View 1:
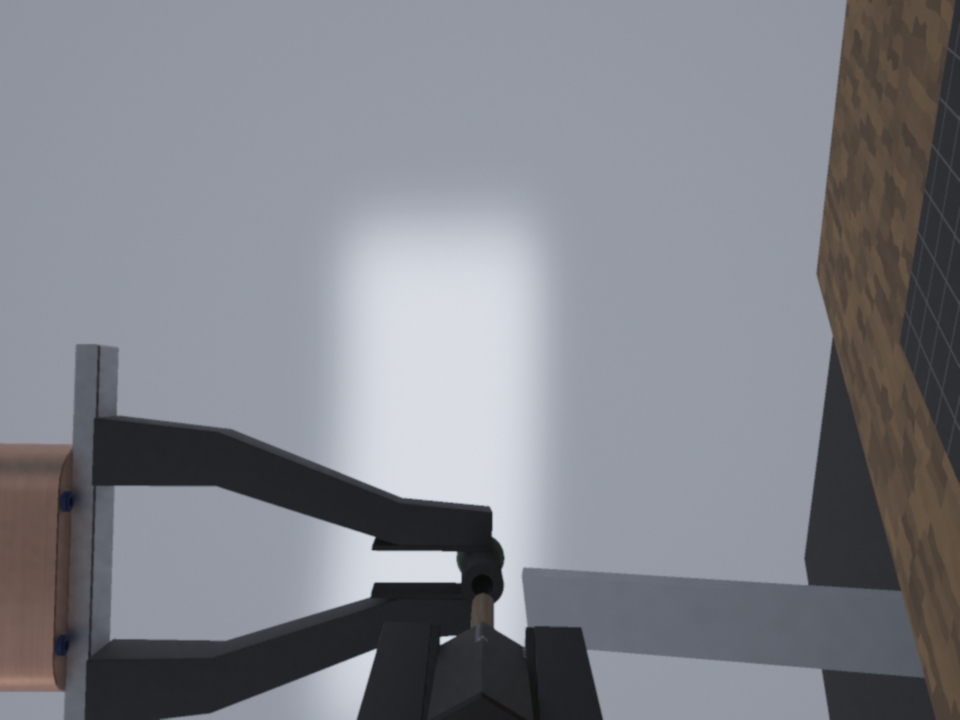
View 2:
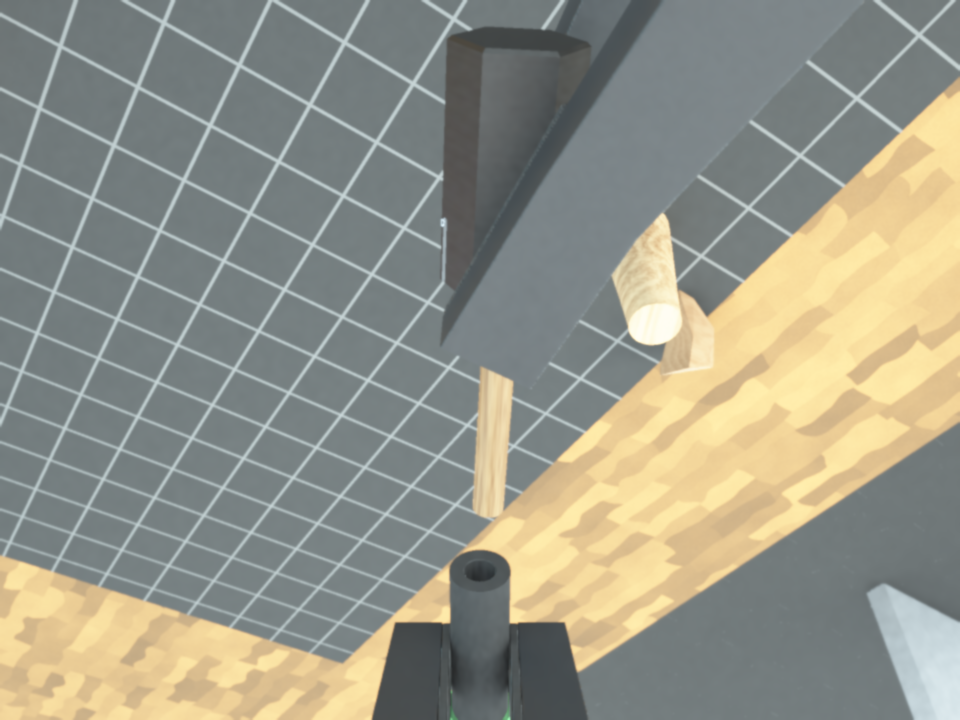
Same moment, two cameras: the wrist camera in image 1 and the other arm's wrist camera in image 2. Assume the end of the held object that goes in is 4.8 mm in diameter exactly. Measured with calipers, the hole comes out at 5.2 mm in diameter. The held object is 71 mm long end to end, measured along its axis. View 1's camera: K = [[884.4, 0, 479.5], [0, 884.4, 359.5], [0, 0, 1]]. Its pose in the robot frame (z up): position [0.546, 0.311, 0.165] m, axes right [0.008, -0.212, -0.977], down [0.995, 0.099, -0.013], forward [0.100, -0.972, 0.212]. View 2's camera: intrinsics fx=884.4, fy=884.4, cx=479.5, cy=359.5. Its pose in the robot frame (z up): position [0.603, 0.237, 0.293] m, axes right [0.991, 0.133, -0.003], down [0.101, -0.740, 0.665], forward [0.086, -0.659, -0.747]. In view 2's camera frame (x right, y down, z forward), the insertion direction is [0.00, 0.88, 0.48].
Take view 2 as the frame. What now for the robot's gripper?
Swing the held object's tail end 3° to the left, pivoting on its tip. Move the held object 1.3 mm to the left. Then guide it straight in.
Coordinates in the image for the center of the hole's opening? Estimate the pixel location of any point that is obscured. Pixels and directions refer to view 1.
[482, 585]
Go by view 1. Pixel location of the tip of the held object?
[483, 604]
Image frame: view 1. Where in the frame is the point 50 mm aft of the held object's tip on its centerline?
[481, 695]
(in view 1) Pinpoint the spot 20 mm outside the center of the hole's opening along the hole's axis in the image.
[484, 606]
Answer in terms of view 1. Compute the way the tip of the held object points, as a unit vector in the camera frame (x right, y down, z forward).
[0.01, -0.02, 1.00]
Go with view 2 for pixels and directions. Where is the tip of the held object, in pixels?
[487, 507]
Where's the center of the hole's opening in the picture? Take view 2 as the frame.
[479, 570]
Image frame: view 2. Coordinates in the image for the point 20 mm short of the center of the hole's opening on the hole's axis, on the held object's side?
[479, 470]
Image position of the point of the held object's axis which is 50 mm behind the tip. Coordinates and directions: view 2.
[508, 205]
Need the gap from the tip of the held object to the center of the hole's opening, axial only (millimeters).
12.9 mm
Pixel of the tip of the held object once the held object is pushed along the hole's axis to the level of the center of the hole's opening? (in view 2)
[487, 570]
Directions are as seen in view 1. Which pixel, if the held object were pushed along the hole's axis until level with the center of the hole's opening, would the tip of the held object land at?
[482, 590]
